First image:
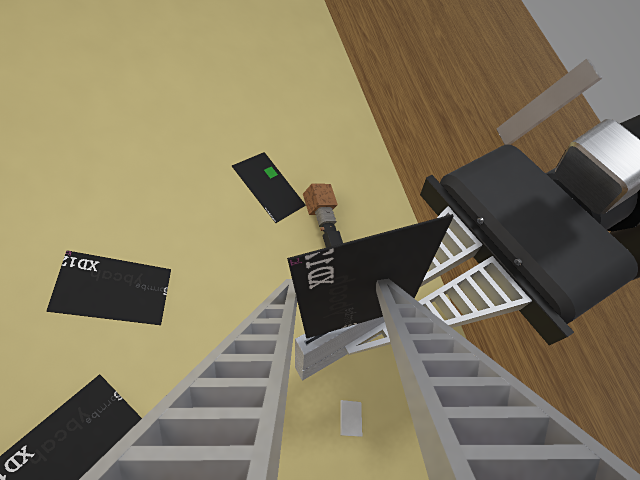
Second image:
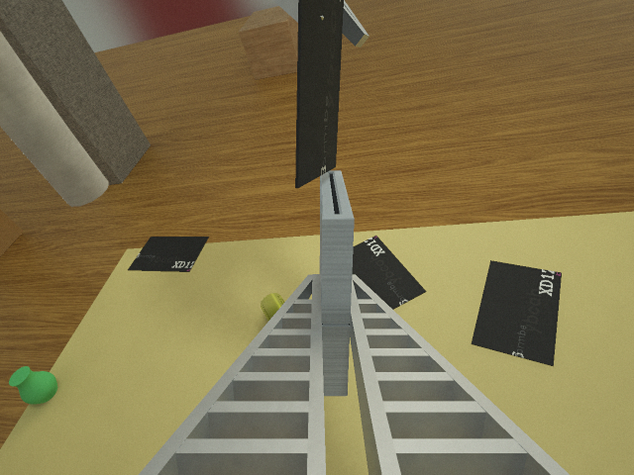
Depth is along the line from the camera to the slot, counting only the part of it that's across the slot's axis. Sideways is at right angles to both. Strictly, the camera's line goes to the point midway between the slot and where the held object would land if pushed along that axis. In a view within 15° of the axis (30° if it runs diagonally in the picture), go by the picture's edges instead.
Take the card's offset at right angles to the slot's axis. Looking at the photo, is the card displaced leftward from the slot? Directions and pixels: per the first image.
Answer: No
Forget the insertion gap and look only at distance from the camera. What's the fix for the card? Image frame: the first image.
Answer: Move it away from the camera.
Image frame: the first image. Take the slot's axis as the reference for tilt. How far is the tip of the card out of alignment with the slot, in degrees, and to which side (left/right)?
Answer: 4 degrees, right
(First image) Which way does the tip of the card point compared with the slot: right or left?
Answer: Right
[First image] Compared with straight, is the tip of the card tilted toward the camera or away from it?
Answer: The tip is tilted 3° away from the camera.
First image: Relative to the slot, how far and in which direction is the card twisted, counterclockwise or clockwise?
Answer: It's twisted 14° clockwise.
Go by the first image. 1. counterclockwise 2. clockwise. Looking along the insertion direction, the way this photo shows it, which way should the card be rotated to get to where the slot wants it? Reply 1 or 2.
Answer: 1
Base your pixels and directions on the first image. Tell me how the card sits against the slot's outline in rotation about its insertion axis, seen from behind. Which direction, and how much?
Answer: Clockwise, 14 degrees
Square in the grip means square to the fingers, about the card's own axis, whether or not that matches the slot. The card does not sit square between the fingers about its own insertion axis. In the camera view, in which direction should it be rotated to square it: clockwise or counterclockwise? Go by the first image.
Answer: Clockwise
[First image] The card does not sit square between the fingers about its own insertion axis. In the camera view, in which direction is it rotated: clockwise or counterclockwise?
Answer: Counterclockwise
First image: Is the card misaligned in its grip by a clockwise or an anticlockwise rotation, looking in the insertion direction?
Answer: Anticlockwise
